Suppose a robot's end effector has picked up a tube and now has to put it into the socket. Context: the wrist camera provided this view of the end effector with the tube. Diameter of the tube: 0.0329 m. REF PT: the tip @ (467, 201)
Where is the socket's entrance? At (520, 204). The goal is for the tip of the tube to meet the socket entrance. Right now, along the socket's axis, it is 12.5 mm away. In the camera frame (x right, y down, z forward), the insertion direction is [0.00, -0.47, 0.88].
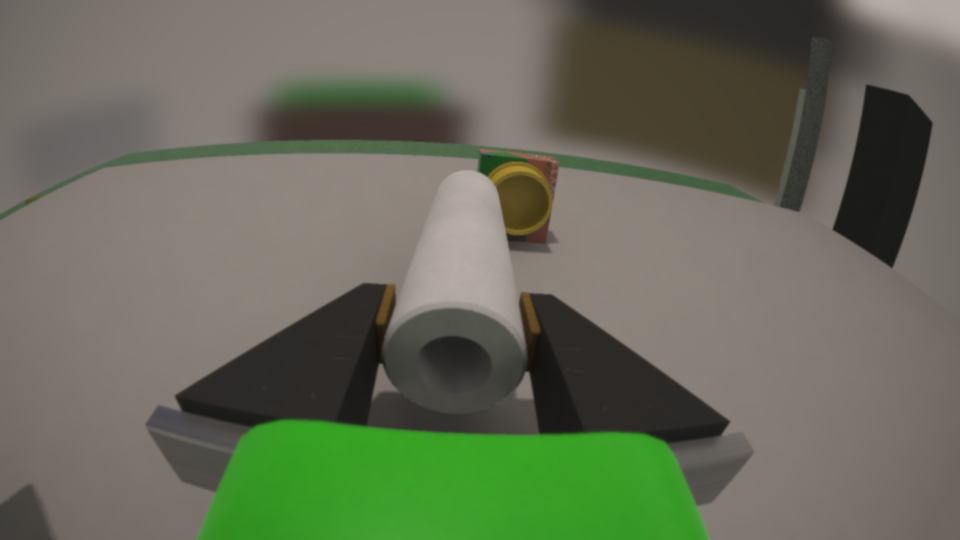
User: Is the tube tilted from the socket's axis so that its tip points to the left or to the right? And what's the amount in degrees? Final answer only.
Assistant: 2° right

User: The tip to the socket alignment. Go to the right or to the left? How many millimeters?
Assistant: 27 mm right

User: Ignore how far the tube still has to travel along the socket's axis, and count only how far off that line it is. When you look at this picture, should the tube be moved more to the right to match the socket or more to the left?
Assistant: right

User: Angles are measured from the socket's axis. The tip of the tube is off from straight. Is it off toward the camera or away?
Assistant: away

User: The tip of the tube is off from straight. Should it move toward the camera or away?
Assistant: toward

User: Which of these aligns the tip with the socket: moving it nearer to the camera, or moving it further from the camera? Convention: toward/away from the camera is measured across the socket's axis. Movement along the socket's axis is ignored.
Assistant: further

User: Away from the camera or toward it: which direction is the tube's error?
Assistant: Toward the camera.

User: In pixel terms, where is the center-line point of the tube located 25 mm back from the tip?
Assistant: (465, 216)

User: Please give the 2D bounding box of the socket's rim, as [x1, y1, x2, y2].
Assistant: [490, 175, 549, 231]

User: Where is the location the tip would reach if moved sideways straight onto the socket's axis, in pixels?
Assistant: (523, 211)

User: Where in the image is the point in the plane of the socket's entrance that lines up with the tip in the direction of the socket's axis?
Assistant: (466, 194)

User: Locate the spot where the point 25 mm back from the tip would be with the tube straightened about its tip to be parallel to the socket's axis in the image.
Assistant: (468, 217)
